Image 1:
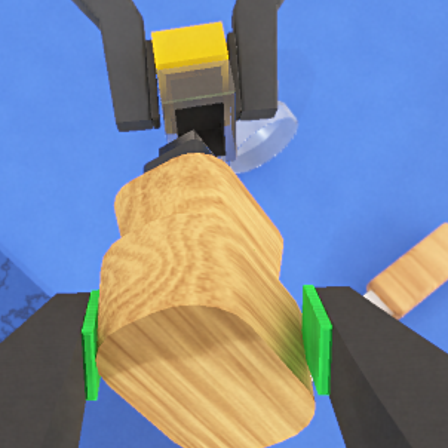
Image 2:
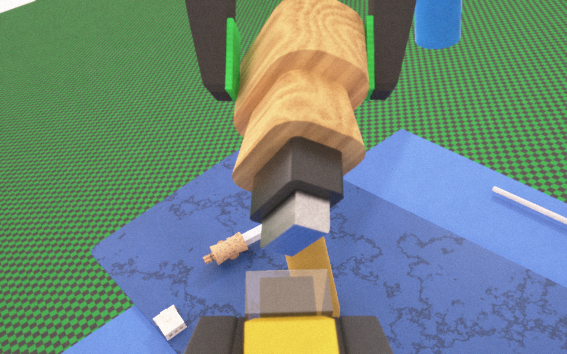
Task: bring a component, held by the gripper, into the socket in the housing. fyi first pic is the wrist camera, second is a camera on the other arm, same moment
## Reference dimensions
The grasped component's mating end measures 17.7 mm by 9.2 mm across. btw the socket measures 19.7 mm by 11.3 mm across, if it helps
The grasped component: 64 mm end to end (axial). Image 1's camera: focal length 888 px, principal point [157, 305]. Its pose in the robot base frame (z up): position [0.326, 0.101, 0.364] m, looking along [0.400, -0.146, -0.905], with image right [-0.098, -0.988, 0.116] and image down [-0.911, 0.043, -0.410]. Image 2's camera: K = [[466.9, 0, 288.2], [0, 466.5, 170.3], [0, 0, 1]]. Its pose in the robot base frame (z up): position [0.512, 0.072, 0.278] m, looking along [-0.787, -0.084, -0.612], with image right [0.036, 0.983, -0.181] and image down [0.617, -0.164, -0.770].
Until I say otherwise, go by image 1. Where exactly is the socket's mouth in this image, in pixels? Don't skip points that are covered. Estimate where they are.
[201, 133]

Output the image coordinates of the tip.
[197, 163]

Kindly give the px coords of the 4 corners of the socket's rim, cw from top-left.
[174, 109], [223, 102], [226, 155], [181, 162]

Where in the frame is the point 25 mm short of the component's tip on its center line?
[201, 239]

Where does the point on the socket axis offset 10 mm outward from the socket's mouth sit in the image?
[207, 166]

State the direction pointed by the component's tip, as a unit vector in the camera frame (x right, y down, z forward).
[0.00, -0.74, 0.68]

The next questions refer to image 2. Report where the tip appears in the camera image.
[293, 241]

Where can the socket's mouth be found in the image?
[285, 301]

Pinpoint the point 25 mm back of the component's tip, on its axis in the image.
[296, 155]

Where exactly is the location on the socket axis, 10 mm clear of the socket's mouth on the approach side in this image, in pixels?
[283, 265]

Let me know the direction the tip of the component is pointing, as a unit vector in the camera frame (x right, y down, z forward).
[-0.03, 0.84, -0.54]

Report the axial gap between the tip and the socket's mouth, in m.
0.013

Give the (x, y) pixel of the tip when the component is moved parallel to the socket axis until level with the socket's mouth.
[296, 287]

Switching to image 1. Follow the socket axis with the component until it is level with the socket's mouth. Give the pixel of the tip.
[189, 119]

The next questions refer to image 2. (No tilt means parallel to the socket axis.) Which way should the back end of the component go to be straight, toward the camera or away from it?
Away from the camera, by 14°.

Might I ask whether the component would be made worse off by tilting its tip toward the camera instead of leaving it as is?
No

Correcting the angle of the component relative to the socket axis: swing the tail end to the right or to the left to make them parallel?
left

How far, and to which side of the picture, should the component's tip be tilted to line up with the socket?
5° to the right

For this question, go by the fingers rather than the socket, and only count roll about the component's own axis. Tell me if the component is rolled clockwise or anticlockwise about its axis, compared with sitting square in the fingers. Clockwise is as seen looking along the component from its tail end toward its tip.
anticlockwise

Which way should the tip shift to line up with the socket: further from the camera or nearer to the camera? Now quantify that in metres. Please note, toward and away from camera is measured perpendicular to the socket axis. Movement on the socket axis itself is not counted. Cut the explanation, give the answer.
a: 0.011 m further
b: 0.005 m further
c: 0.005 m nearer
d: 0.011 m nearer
b

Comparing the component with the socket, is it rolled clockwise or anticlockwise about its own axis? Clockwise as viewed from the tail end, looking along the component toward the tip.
anticlockwise

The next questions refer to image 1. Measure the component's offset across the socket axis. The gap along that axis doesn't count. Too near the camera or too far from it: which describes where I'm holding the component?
Too near the camera.

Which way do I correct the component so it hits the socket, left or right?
right

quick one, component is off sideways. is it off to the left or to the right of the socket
to the left
